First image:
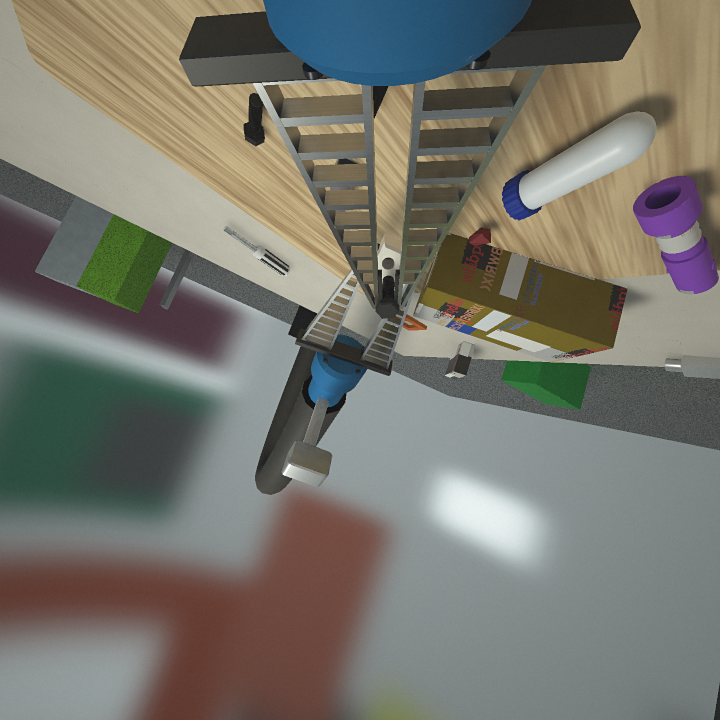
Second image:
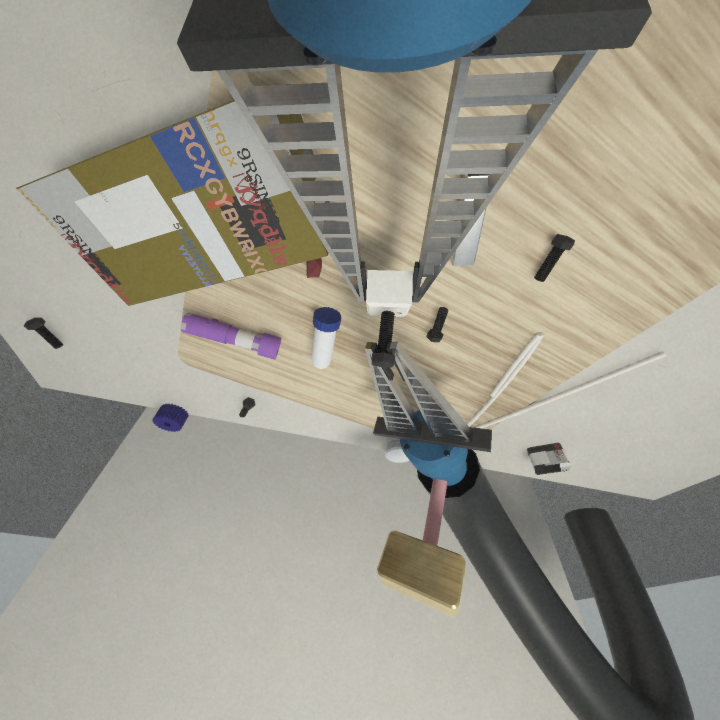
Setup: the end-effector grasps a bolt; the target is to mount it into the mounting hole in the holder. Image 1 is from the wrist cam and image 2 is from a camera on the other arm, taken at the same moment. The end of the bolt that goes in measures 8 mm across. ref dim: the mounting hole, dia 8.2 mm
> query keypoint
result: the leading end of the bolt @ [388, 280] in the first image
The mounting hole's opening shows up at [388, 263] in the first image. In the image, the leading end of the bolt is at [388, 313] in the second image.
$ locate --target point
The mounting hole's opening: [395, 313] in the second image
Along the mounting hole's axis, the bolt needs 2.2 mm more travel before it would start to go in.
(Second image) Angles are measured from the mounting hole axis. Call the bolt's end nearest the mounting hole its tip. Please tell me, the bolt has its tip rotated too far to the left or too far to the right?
Too far to the right.
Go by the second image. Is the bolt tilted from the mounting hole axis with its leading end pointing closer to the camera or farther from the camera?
Farther
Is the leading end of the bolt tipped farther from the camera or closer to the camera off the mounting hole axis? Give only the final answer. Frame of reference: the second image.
Farther
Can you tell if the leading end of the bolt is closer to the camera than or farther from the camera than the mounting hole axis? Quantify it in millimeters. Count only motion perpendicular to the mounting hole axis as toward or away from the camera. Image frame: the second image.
Closer, 9.5 mm
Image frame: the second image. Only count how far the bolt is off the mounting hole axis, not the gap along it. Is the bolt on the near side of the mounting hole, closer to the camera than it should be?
Yes
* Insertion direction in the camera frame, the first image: [0.08, -0.65, 0.76]
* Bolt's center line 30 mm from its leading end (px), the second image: [382, 363]
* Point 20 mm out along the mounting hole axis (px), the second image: [394, 345]
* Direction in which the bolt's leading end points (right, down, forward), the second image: [0.12, -0.97, 0.22]
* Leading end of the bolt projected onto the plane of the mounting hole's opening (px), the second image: [388, 309]
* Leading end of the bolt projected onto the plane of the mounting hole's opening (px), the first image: [388, 278]
